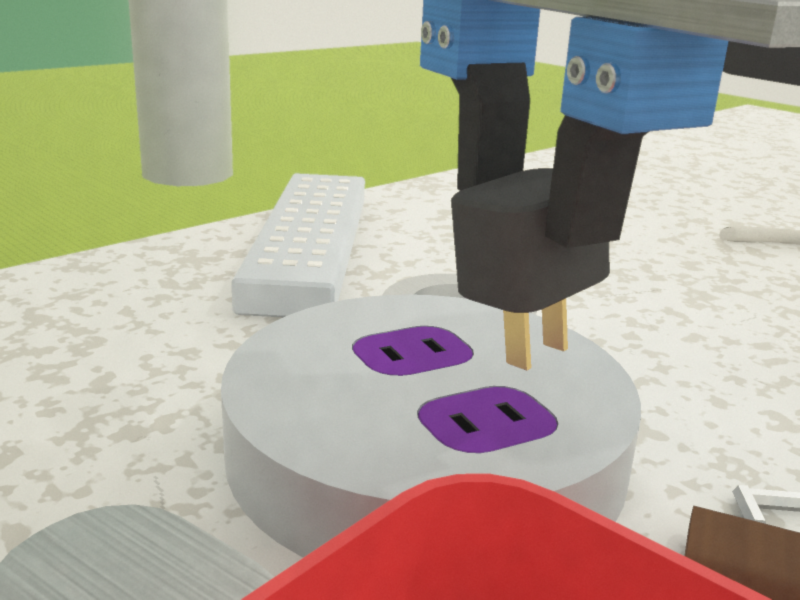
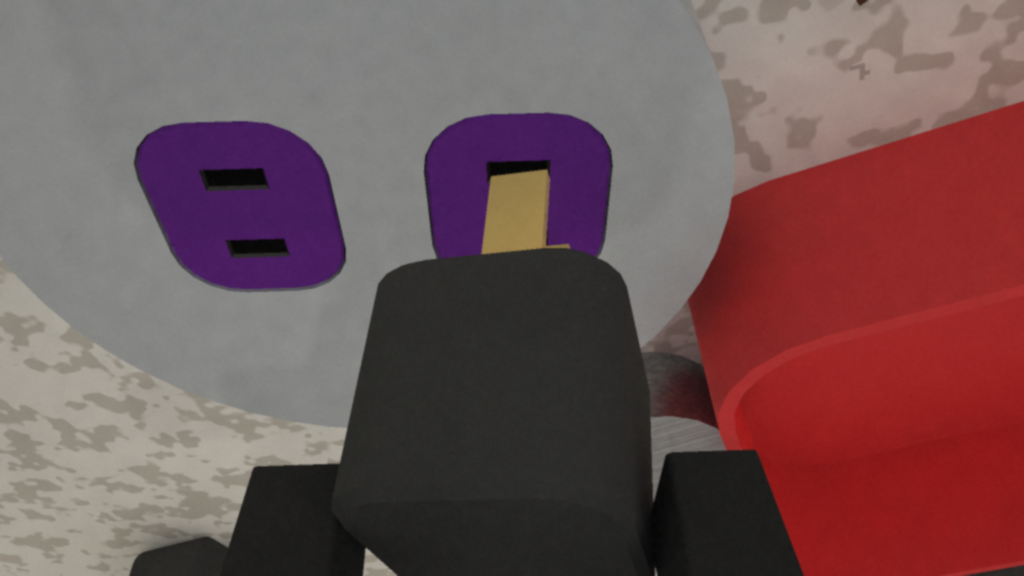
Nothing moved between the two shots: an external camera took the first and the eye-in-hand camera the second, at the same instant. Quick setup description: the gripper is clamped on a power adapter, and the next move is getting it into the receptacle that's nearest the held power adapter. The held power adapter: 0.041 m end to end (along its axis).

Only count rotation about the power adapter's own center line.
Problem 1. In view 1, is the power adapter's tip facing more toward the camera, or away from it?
away
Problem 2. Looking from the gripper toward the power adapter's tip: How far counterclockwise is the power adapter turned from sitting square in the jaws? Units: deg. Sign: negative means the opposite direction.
13.5
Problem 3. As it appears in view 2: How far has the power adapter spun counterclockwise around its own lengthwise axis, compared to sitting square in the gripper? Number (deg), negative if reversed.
13.5
